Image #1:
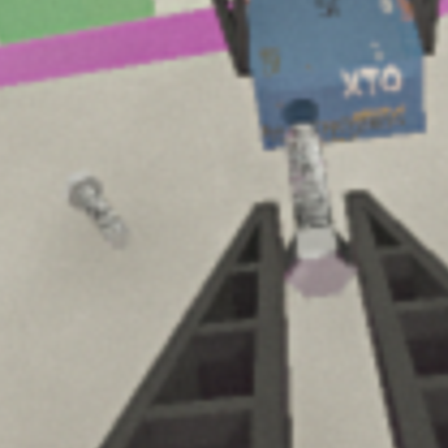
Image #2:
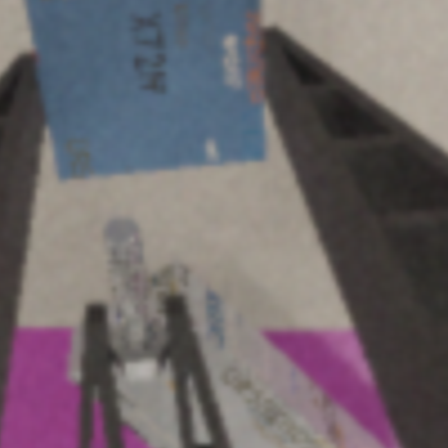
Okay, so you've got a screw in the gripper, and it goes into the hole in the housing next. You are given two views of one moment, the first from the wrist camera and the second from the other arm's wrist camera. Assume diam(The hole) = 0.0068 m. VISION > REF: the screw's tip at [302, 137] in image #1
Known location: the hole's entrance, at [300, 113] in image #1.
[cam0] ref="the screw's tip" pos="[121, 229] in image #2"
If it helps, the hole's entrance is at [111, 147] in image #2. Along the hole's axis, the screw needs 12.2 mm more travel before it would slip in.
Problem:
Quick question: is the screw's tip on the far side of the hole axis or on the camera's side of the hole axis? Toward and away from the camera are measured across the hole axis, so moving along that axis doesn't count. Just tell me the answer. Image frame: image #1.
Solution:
Camera's side
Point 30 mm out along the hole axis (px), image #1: [313, 239]
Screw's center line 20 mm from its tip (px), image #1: [313, 222]
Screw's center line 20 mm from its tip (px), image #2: [135, 314]
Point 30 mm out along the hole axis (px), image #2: [129, 273]
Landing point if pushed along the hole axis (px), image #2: [113, 174]
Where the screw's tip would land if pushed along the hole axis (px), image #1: [297, 90]
